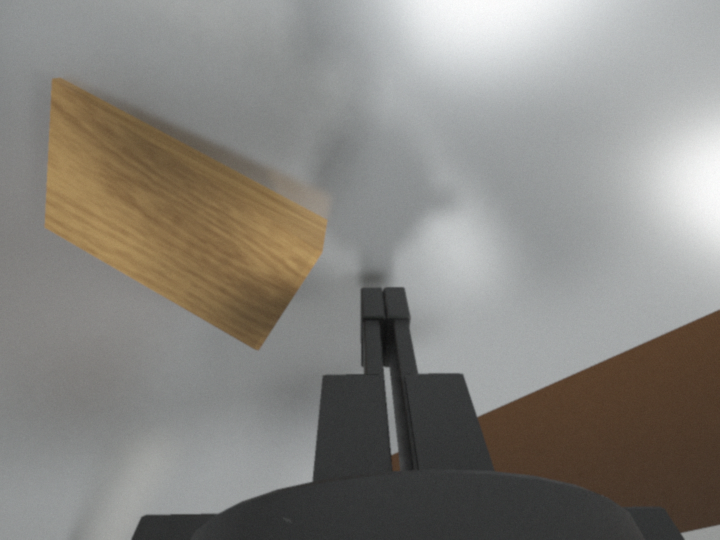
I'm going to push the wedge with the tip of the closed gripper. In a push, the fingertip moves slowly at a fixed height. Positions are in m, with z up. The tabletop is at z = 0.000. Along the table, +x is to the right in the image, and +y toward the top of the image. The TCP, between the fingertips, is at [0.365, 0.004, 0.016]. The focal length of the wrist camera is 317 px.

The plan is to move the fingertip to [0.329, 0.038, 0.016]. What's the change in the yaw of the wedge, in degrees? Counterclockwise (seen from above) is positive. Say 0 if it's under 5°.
29

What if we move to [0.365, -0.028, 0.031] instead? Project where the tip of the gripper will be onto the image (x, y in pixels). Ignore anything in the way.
[380, 401]

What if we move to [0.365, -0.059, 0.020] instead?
[377, 415]
